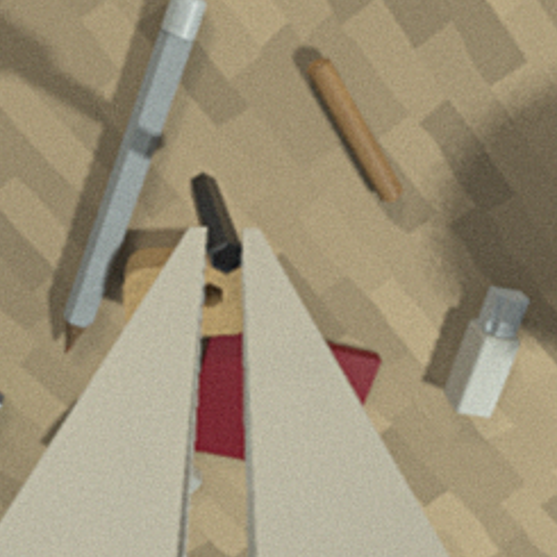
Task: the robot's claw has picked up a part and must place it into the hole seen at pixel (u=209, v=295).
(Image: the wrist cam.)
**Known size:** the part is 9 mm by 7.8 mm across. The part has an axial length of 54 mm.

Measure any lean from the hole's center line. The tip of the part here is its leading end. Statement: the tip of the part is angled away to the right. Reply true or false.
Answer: false

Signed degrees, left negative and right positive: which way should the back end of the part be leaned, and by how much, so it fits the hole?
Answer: -4°

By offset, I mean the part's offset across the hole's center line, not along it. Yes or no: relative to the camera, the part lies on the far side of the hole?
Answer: No

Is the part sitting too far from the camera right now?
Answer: No

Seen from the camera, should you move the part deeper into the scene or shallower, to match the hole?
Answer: Deeper
